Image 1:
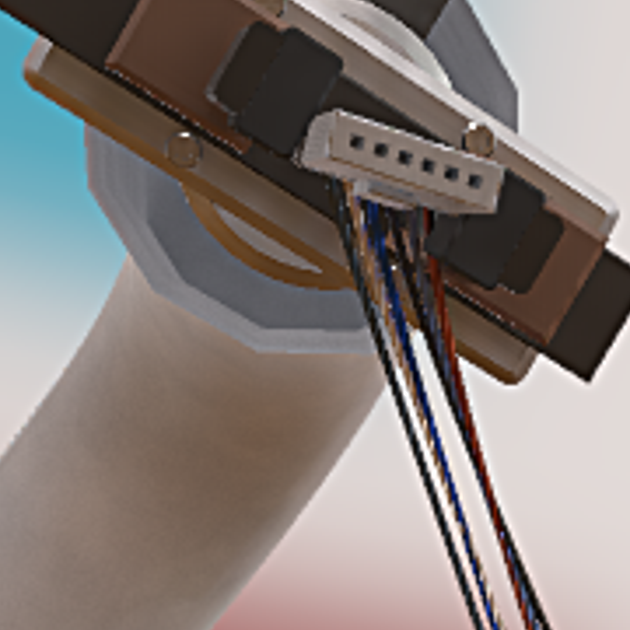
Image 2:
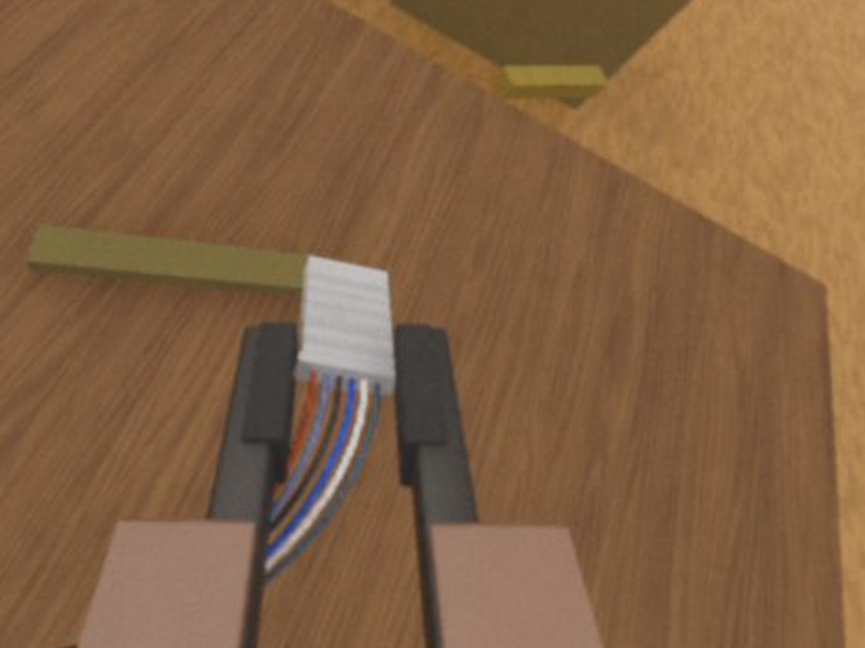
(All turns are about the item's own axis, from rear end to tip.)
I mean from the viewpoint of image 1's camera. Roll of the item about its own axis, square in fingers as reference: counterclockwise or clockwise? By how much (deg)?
Counterclockwise, 15.5 degrees
